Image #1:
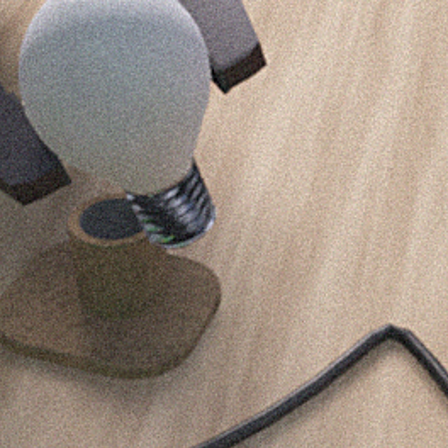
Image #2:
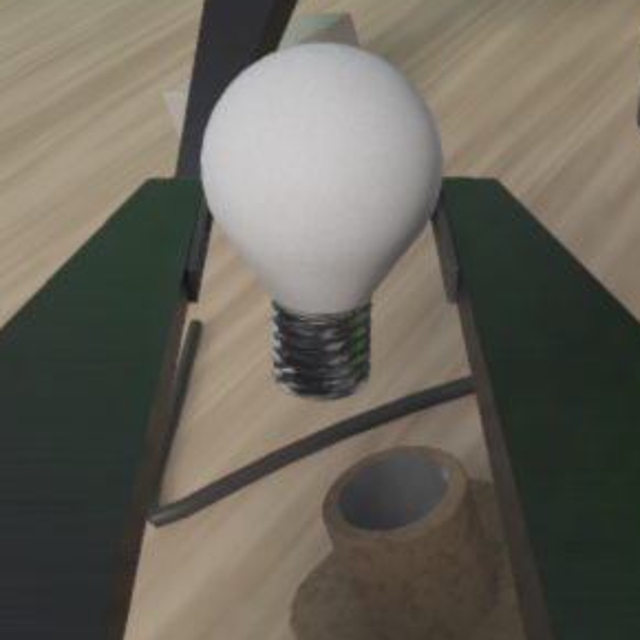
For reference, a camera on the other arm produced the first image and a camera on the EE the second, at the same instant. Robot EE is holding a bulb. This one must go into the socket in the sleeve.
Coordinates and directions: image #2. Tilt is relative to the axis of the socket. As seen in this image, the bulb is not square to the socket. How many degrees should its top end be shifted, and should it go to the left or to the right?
17 degrees, to the left
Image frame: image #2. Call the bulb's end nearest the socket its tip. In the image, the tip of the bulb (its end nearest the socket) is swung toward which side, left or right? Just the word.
left
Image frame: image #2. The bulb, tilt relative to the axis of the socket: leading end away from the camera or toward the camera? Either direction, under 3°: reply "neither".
away
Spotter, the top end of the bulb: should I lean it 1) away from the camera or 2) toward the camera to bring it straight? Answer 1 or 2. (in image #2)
1
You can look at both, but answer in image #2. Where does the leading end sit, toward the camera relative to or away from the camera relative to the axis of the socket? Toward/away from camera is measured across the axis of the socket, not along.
away
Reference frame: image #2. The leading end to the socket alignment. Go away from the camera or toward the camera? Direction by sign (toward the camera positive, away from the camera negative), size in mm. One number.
19.9
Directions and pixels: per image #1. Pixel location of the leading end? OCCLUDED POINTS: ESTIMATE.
(182, 224)
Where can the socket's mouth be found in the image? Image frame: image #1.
(115, 218)
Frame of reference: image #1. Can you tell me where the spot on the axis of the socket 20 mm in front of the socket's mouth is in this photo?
(103, 126)
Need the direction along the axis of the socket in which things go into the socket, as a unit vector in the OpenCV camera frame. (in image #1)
[0.04, 0.69, 0.72]
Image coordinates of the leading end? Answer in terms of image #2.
(321, 375)
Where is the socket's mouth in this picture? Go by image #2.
(392, 491)
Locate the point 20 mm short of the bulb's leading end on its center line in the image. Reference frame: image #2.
(321, 248)
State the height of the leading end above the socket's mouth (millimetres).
7.7
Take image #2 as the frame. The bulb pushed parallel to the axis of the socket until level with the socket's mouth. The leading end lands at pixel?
(337, 420)
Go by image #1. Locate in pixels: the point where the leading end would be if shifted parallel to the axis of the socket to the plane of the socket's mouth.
(185, 259)
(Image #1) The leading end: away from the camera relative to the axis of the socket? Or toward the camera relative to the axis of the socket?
toward
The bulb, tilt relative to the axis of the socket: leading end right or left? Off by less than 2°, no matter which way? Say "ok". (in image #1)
right
